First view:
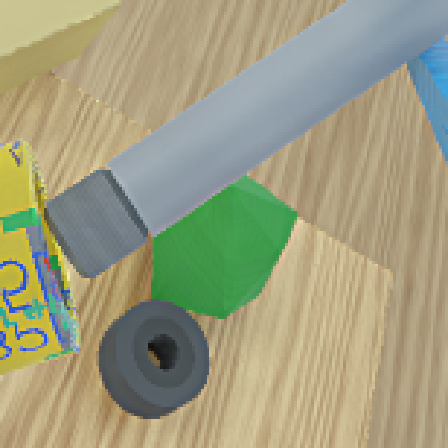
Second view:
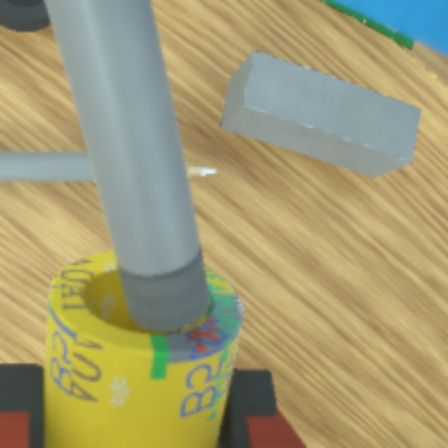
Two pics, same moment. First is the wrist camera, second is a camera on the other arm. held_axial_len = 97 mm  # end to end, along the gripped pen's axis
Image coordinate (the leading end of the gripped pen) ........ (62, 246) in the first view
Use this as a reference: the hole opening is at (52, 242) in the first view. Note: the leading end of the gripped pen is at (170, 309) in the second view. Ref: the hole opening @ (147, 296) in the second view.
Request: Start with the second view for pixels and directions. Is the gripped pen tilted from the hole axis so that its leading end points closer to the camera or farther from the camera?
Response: Farther
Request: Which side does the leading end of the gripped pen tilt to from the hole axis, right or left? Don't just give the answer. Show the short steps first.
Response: Leading end at (170, 309)
30 mm back along its center line: (123, 99)
If it were straight, that would be at (199, 85)
The difference has a component of 74.1 px left
At about 9.02 px/mm, that's 74.1 / 9.02 = 8.2 mm
Its rear end leans asin(8.2 / 30) = 16° that way, so its leading end points right
Final answer: Right
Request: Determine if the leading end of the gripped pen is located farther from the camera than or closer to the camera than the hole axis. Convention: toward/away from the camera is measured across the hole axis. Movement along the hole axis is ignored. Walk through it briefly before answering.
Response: The second view: leading end at (170, 309), hole at (147, 296)
The first view: leading end at (62, 246), hole at (52, 242)
Let g be the gap along the axis, d the offset away from the second view's camera, and s the offset to the right in the second view
s ≈ 3.3 mm
In the second view it looks -1.3 mm out along the axis: 0.86 g + 0.51 d - 0.01 s = -1.3
In the first view it looks 1.0 mm out along the axis: 1.0 g + 0.07 d - 0.04 s = 1.0
Solving: g = 1.5 mm, d = -5.0 mm
Final answer: Closer
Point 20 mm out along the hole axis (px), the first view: (205, 198)
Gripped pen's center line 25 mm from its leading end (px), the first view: (233, 129)
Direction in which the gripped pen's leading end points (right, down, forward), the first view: [-0.83, 0.54, -0.15]
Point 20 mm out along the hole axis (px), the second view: (163, 159)
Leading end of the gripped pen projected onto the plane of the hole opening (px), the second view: (169, 319)
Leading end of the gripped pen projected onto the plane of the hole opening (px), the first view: (50, 249)
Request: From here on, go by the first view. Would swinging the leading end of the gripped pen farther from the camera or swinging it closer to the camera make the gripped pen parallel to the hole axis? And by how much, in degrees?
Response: 0 deg
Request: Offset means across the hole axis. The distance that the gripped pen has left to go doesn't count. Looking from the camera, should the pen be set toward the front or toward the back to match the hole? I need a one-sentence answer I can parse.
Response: It should be set toward the back.
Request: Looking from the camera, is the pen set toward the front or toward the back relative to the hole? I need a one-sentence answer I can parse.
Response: It is set toward the front.
